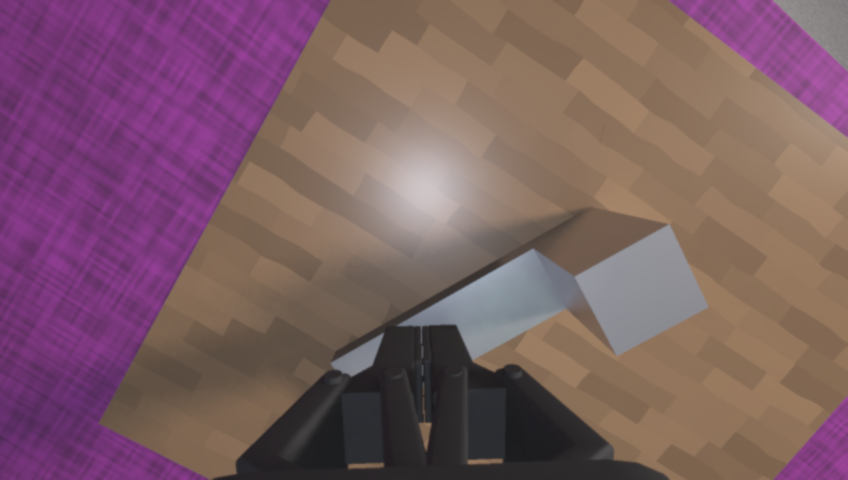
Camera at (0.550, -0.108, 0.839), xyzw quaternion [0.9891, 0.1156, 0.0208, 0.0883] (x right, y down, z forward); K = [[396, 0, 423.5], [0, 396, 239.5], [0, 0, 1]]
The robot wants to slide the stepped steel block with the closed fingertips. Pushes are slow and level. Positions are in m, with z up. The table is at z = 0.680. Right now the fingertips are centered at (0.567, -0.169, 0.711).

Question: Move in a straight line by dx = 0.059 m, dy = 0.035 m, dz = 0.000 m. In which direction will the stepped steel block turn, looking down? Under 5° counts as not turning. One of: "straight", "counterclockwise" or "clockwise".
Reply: straight

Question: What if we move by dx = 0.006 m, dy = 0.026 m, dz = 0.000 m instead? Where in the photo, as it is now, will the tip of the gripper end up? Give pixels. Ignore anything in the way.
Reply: (456, 285)
